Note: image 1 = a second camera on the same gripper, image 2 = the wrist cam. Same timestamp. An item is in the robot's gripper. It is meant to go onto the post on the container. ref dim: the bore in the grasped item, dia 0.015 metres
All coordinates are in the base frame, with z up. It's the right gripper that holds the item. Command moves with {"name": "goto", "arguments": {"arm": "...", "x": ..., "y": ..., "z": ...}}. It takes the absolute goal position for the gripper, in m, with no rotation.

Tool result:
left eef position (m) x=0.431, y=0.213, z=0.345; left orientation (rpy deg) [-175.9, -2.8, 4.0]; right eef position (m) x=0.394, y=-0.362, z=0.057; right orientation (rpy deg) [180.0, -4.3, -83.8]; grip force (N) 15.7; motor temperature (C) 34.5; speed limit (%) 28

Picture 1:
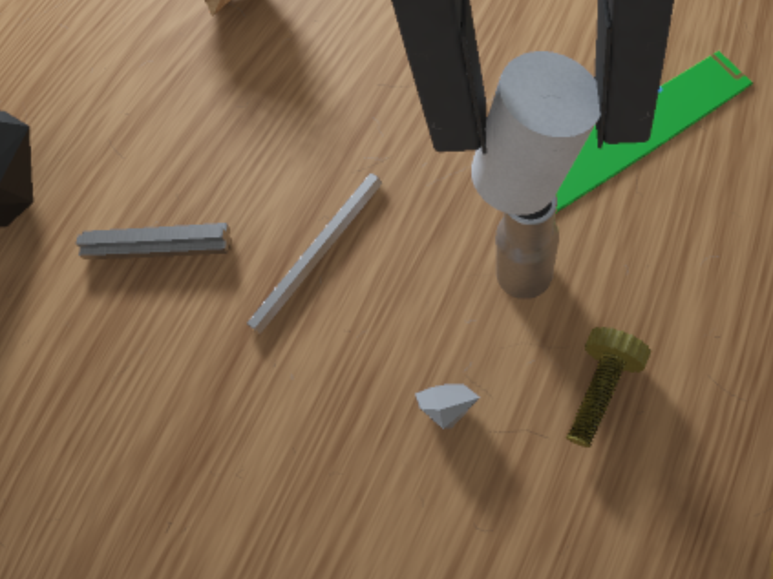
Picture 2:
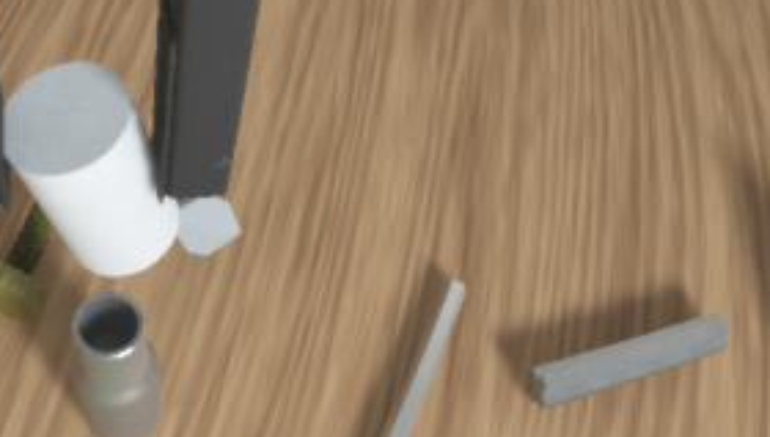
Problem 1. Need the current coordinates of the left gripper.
x=0.431, y=0.213, z=0.345
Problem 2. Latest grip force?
15.7 N
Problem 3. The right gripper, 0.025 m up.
{"name": "goto", "arguments": {"arm": "right", "x": 0.394, "y": -0.362, "z": 0.082}}
